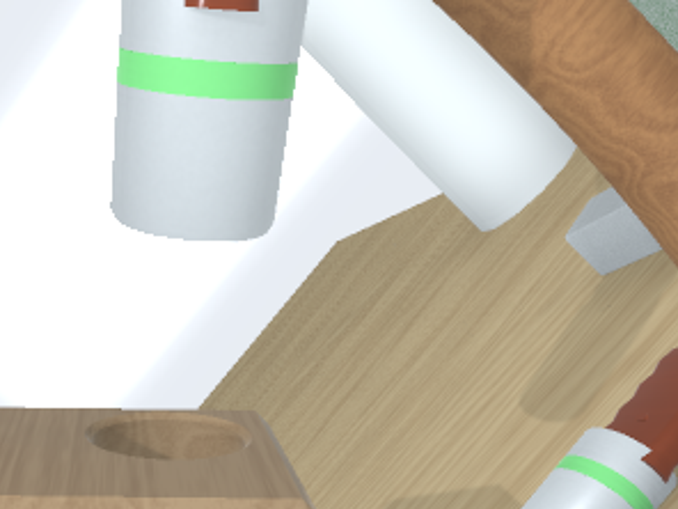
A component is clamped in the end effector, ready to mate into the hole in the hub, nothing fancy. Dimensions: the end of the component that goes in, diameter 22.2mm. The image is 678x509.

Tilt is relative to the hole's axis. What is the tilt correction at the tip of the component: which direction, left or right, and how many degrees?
Right, 4°
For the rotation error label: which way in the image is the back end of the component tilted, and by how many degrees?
Right, 4°
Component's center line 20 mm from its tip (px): [208, 52]
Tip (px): [191, 221]
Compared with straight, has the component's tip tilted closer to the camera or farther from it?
Farther from the camera.
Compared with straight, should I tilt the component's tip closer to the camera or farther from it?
Closer to the camera.
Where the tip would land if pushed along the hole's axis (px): [182, 441]
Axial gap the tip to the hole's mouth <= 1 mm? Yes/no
No
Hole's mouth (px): [168, 433]
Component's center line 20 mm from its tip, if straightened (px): [197, 53]
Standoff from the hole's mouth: 31.0 mm
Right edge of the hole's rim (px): [245, 436]
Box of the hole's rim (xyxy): [91, 413, 245, 457]
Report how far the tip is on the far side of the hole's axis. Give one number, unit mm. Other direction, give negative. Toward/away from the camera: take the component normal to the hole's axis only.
-3.9
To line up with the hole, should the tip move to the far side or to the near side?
Far side
